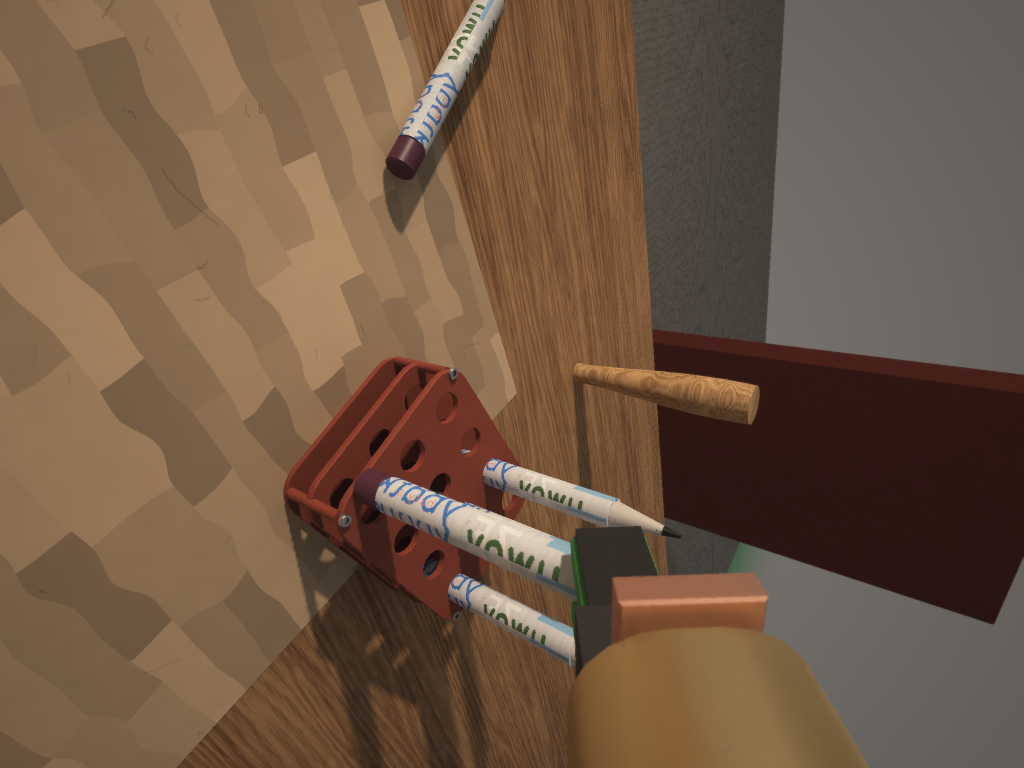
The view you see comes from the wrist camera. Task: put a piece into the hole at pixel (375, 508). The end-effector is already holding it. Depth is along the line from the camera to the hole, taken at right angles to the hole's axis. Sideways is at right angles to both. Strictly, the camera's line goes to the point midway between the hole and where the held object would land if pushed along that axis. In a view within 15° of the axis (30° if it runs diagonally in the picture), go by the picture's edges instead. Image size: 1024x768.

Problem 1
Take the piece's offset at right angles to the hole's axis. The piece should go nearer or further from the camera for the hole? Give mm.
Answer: Further, 11.2 mm.

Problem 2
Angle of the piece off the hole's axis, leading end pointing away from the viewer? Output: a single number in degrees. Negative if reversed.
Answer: 0
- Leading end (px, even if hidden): (366, 484)
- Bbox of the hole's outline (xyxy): [360, 491, 388, 526]
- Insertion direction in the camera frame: [-0.80, -0.17, 0.57]
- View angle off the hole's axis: 46 degrees
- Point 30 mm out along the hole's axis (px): (423, 531)
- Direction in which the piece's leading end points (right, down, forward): [-0.80, -0.17, 0.58]

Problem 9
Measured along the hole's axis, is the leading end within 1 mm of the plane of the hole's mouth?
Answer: Yes
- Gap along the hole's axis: 0.02 cm
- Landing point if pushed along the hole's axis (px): (366, 484)
